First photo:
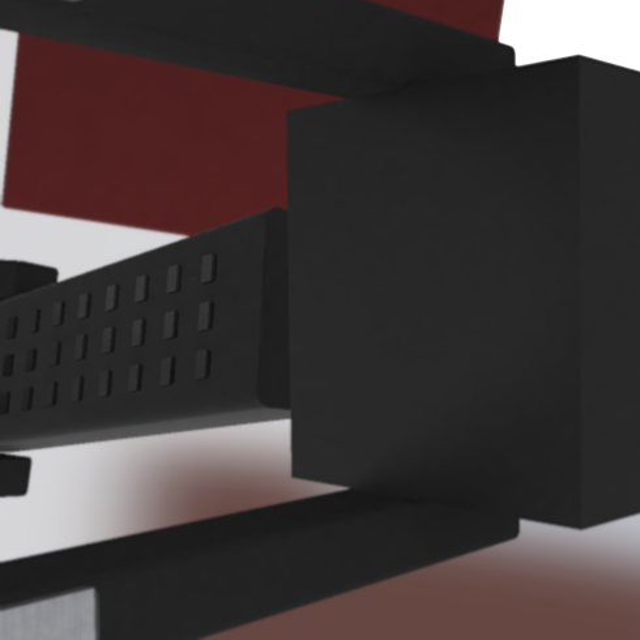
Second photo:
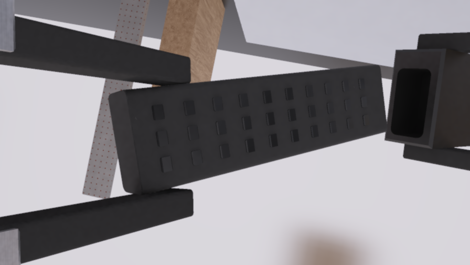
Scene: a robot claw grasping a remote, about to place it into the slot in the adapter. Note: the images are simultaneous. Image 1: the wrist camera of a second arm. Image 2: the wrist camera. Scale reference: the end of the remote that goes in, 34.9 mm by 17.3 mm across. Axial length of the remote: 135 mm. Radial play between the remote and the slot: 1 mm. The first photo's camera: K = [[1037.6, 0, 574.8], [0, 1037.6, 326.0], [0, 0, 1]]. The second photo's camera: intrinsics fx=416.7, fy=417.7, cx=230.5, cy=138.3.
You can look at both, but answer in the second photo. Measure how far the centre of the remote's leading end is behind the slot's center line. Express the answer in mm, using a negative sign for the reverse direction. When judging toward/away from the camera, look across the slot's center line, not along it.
+7.6
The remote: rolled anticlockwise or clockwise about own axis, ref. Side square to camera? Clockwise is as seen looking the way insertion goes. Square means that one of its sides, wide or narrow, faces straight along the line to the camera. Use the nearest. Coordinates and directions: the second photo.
clockwise
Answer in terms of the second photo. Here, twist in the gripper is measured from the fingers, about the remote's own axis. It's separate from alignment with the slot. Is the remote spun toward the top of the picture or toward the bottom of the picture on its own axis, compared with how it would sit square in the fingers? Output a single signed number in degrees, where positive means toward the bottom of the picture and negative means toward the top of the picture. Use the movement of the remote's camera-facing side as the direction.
-1
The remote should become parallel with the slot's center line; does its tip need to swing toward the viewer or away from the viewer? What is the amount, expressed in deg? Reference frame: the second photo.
0 degrees
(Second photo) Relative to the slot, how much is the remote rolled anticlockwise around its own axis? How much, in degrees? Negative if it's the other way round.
+10
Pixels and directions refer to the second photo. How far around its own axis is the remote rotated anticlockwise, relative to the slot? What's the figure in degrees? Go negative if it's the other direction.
+10
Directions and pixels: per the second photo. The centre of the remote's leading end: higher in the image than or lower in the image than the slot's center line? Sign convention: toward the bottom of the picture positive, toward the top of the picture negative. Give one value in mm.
-0.3
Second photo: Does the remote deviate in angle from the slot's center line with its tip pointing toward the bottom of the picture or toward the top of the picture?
up
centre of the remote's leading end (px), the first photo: (305, 311)
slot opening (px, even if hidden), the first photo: (365, 313)
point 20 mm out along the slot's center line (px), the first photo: (287, 312)
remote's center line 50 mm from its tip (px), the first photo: (159, 344)
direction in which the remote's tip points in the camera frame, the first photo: [0.76, -0.13, -0.63]
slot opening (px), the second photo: (410, 102)
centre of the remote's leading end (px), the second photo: (369, 99)
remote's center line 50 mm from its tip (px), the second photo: (302, 111)
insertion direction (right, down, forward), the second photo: [0.80, -0.02, 0.60]
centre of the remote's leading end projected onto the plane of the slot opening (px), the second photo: (397, 101)
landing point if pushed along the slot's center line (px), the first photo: (403, 312)
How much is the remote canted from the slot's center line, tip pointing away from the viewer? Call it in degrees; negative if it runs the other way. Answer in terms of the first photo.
0
